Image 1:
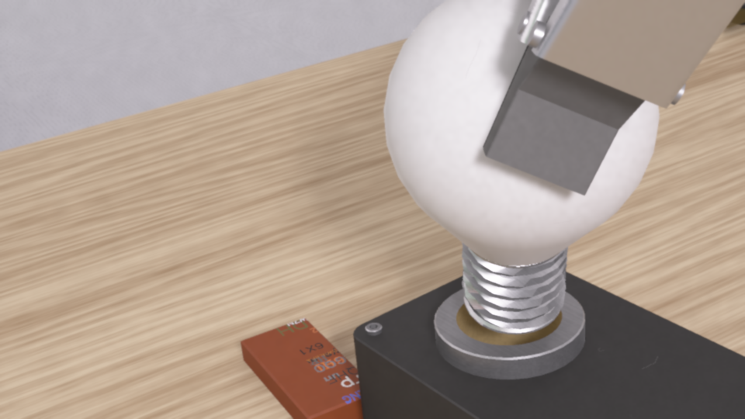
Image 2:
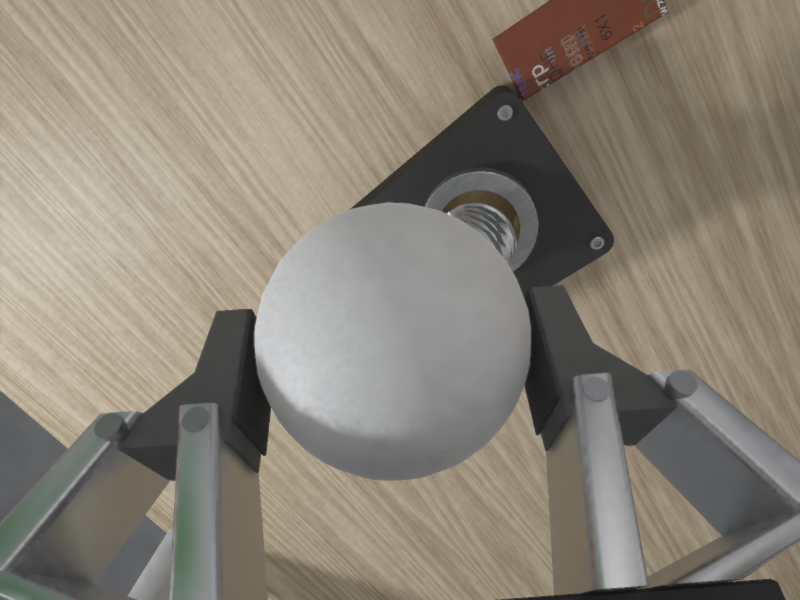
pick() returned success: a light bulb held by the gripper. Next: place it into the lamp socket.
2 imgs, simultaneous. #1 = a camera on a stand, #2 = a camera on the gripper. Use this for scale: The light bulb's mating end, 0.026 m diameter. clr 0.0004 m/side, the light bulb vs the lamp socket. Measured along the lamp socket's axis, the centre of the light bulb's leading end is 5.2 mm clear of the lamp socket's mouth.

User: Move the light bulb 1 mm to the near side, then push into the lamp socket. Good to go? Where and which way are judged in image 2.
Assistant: No. Tilt the light bulb's rear end 18 degrees right, pivoting on its leading end. Then make that move, and slide it straight in.
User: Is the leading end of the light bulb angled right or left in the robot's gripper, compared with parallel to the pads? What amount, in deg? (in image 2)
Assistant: 28 degrees right
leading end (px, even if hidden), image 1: (513, 297)
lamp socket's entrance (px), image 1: (508, 316)
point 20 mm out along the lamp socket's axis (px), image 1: (505, 247)
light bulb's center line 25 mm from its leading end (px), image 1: (515, 228)
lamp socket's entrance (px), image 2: (477, 230)
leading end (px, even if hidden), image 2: (478, 240)
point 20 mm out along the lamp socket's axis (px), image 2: (478, 254)
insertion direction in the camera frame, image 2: [0.14, -0.46, 0.87]
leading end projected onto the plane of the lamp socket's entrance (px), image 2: (478, 234)
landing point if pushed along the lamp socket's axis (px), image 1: (513, 315)
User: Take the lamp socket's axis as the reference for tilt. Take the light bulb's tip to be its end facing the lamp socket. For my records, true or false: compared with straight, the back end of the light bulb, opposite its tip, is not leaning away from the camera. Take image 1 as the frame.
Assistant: True
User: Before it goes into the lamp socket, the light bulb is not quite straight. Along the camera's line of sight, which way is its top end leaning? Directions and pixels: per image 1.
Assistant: Toward the camera
